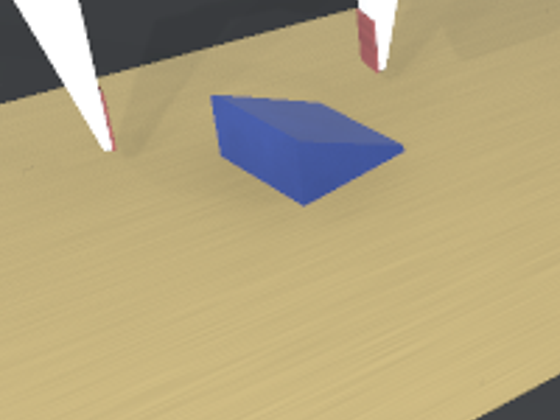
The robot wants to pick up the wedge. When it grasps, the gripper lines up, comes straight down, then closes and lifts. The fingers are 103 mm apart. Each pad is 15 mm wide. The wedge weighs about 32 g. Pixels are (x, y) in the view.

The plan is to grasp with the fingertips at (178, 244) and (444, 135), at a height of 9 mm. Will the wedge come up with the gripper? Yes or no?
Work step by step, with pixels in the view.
Way in: clear.
The fingers overlap it by 17 mm from their tips.
They only catch its edge, so the first finger pushes it aside.
Answer: No
